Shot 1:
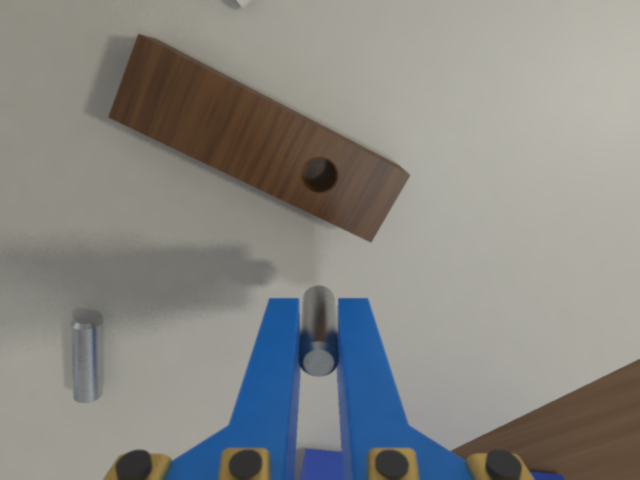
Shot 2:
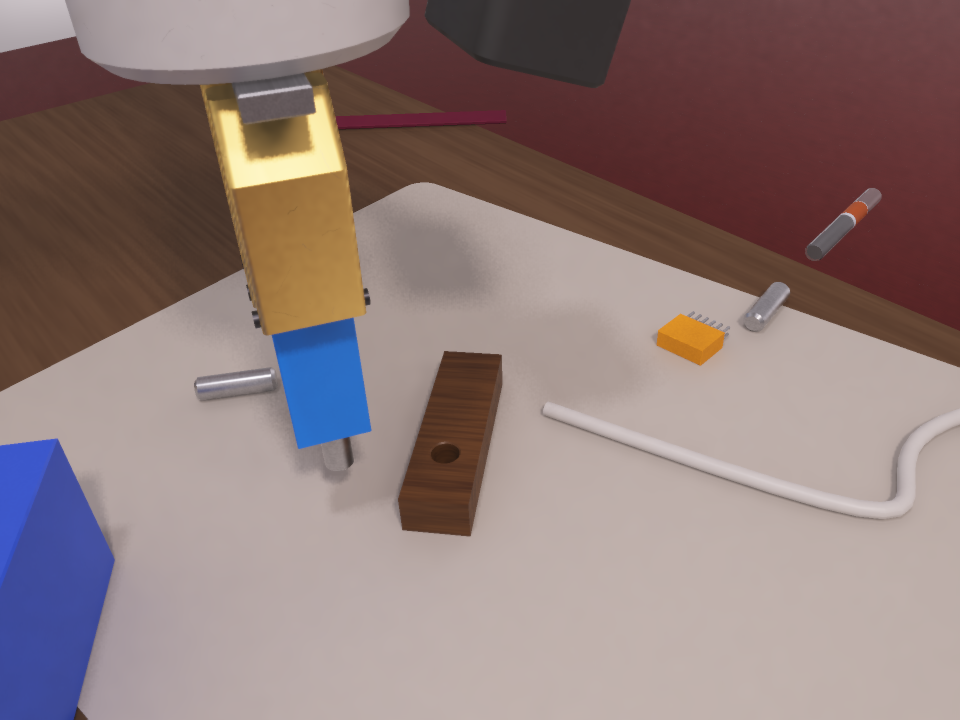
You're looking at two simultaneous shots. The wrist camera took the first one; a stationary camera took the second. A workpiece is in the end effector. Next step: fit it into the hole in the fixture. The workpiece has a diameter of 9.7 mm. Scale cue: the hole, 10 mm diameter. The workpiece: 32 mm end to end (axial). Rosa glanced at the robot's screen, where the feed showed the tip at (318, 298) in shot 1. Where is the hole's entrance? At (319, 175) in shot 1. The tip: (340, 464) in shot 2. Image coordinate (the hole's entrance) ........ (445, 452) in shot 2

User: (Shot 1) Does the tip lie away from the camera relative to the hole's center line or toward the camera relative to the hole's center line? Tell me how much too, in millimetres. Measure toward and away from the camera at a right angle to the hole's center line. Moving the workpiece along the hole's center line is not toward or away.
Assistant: Away, 35.6 mm

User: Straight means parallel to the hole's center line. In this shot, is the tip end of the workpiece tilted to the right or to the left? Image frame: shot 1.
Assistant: It's tilted to the right.

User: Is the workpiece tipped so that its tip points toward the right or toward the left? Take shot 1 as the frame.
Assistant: Its tip points toward the right.

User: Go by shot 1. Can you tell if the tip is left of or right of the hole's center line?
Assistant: Left

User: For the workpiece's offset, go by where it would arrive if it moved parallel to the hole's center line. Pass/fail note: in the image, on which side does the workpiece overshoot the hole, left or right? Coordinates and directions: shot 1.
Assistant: Left
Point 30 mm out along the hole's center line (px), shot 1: (326, 204)
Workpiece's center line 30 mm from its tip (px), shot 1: (318, 357)
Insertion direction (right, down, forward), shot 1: [-0.05, -0.33, 0.94]
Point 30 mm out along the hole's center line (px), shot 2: (439, 385)
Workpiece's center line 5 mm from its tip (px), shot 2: (337, 452)
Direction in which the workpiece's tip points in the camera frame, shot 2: [0.05, 0.82, 0.57]
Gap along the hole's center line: 6.3 mm
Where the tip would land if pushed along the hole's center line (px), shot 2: (342, 477)
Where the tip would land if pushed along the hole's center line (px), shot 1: (317, 288)
